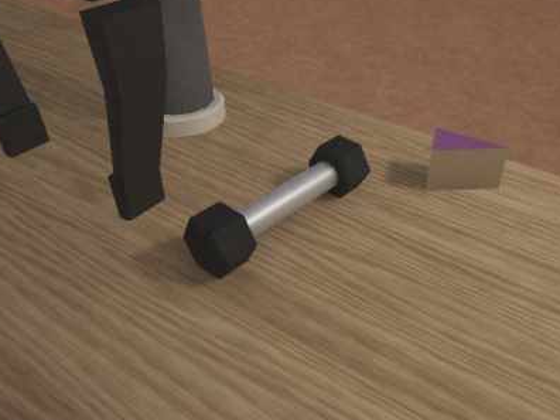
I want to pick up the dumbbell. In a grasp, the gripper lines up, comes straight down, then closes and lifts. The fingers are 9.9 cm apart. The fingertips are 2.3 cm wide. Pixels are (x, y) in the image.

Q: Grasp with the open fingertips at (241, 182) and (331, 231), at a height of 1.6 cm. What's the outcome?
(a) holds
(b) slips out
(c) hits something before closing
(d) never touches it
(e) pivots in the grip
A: a
